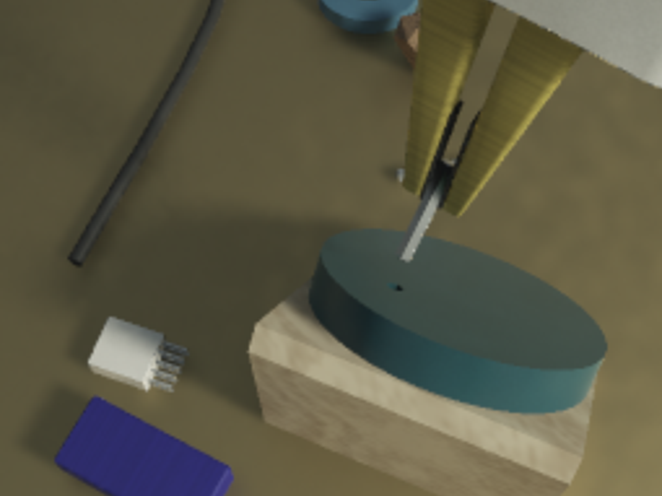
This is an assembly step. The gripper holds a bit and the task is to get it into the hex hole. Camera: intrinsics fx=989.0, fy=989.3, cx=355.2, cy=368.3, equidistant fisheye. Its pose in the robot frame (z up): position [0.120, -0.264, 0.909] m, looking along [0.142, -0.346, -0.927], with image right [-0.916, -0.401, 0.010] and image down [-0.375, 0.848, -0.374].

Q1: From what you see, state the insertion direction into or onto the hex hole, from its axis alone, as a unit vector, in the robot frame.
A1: [0.00, 0.69, -0.72]

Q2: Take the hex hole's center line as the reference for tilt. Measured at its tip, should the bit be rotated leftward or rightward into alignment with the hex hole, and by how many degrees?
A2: Rightward, 7.7°

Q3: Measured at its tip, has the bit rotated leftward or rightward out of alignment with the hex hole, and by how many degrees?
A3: Leftward, 7.7°

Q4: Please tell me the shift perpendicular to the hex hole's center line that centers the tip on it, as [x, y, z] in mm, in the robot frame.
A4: [-0.7, 0.0, 0.0]

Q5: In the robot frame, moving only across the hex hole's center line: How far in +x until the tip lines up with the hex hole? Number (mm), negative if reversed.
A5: -0.7

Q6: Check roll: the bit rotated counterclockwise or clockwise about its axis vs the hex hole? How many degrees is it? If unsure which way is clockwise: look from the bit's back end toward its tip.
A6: Can't tell exactly from this view: probably between 27.0° clockwise and 39.0° counterclockwise. A closer look or another angle would help.

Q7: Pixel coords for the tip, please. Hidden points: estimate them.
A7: (402, 257)

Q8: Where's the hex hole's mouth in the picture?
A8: (395, 287)

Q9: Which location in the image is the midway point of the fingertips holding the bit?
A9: (434, 197)

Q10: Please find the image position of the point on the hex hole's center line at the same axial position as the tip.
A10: (404, 258)

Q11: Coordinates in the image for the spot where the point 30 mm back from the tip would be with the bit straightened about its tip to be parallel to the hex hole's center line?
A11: (435, 160)

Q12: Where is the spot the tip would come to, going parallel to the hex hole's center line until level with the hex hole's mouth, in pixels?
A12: (392, 286)
